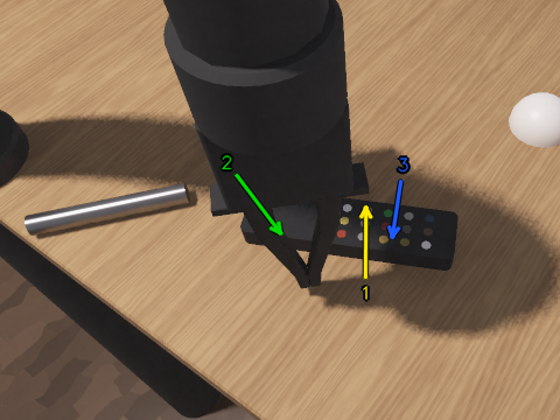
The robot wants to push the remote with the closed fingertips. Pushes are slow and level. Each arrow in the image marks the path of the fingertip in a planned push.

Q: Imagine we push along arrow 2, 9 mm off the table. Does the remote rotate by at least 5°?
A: Yes
